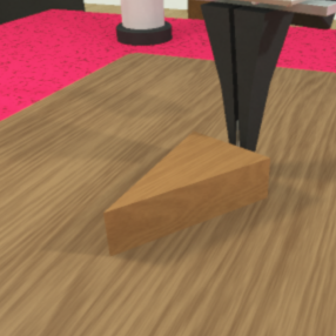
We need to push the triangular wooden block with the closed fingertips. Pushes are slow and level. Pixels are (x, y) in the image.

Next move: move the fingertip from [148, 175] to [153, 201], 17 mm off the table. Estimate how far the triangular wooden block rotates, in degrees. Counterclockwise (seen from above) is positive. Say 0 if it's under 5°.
20
